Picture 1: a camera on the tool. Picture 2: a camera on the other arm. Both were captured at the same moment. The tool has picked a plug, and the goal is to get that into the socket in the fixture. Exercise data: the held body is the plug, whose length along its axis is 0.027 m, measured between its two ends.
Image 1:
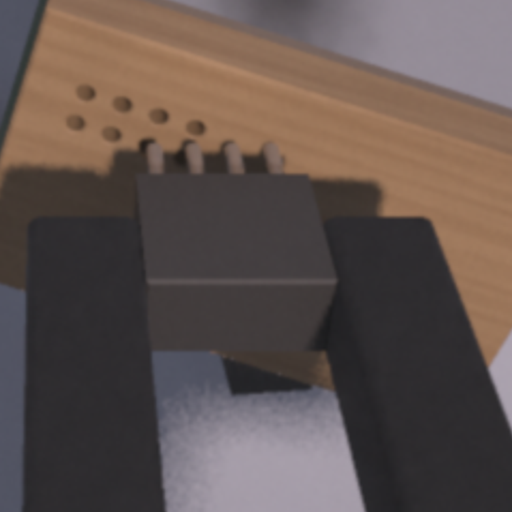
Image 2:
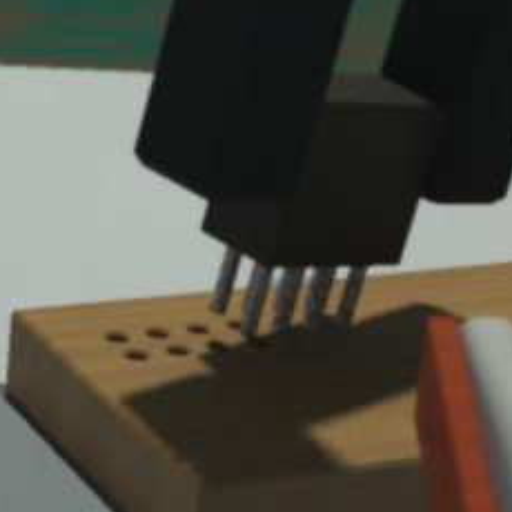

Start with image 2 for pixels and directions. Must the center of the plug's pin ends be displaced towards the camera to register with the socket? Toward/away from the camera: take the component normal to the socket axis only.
yes
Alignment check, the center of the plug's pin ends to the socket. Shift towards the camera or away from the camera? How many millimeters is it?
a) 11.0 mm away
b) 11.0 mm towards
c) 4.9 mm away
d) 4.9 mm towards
d
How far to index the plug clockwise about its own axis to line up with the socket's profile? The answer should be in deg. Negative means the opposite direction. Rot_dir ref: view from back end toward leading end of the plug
15
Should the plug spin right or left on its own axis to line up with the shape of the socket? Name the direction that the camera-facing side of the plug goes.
left
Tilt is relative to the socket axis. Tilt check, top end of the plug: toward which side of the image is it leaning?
Right
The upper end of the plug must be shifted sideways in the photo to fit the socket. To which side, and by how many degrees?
Left, 9°
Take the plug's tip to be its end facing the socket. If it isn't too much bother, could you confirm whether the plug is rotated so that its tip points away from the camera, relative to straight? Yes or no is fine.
No
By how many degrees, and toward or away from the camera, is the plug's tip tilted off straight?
5 degrees, toward the camera.
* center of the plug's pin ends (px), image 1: [211, 164]
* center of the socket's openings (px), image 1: [134, 127]
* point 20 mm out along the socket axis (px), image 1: [117, 221]
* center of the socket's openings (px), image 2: [188, 339]
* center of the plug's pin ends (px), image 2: [280, 318]
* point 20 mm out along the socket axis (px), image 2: [206, 169]
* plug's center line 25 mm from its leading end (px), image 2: [342, 107]
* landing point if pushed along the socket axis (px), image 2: [278, 332]
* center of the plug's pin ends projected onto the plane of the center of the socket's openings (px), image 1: [212, 156]
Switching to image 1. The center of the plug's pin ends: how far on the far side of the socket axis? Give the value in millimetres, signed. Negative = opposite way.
2.9
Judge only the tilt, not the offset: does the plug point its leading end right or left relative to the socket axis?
left
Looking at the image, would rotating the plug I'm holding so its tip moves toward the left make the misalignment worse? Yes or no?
Yes
